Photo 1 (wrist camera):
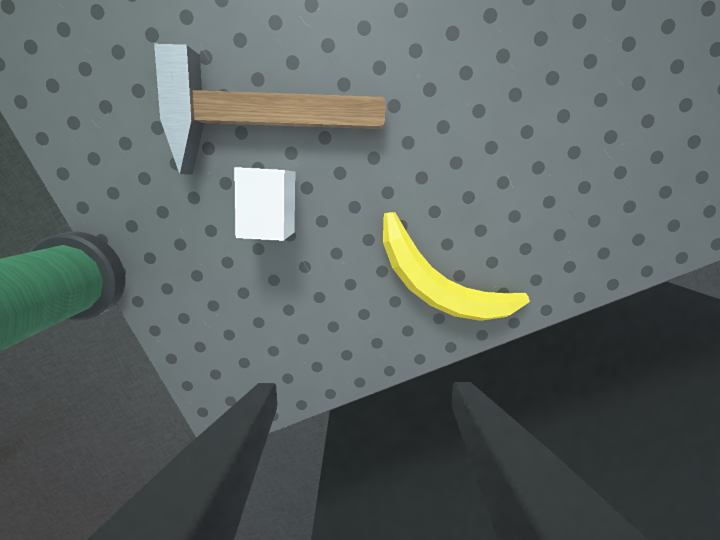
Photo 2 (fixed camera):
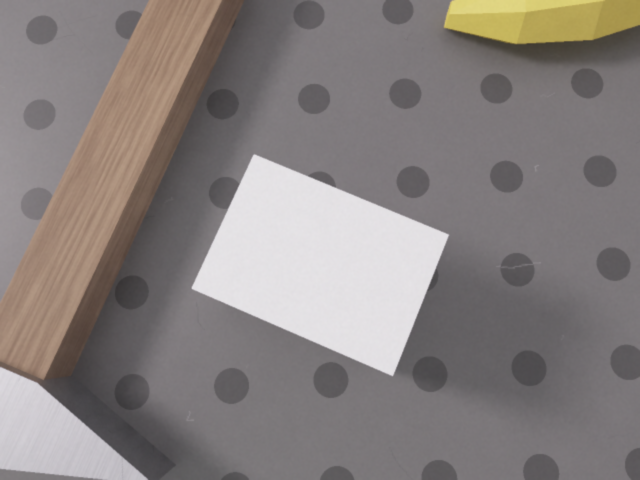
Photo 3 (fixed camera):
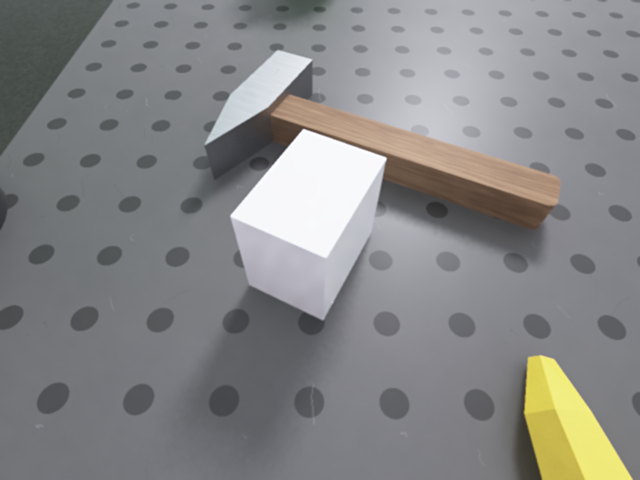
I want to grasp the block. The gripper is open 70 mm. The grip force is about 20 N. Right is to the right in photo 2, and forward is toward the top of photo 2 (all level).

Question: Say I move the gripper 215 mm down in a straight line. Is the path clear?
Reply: Yes
